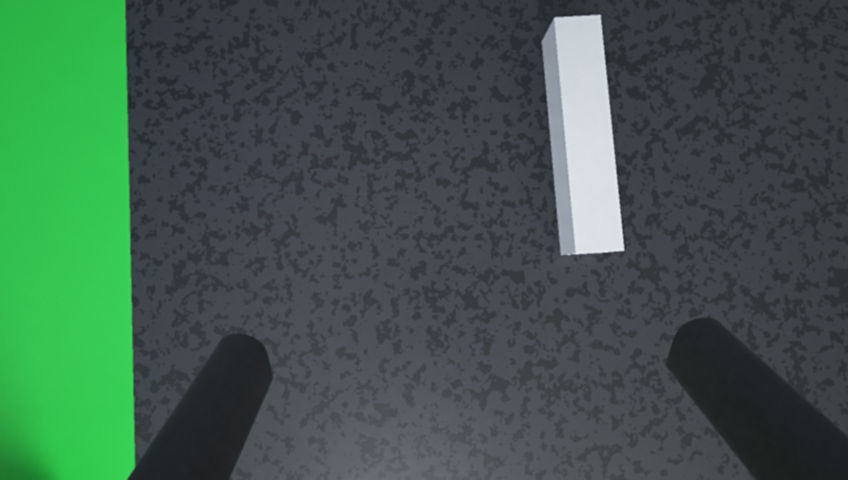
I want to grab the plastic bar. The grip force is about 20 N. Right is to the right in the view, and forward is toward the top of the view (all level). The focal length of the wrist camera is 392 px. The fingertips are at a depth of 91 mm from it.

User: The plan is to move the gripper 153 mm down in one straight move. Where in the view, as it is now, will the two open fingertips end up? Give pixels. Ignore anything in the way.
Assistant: (366, 301) and (512, 296)

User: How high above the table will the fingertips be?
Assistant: -13 mm

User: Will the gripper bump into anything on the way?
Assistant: Yes

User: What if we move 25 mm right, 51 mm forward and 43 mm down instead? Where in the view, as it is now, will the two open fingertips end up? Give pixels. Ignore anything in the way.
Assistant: (394, 180) and (653, 172)

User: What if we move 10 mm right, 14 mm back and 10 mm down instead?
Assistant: (327, 405) and (683, 392)
